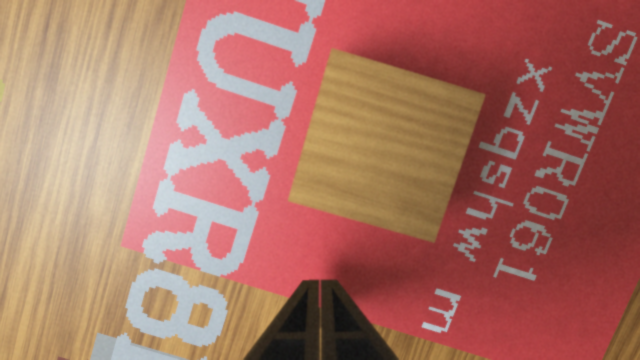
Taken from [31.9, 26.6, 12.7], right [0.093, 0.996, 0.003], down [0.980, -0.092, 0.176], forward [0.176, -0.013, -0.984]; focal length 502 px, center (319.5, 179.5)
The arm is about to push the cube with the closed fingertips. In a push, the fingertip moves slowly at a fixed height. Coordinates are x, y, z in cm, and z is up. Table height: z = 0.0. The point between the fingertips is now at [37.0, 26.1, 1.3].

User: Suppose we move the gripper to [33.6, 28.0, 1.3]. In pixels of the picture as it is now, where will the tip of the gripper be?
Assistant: [386, 160]

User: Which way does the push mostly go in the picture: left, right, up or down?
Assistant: up

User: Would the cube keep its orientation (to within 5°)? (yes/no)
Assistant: no
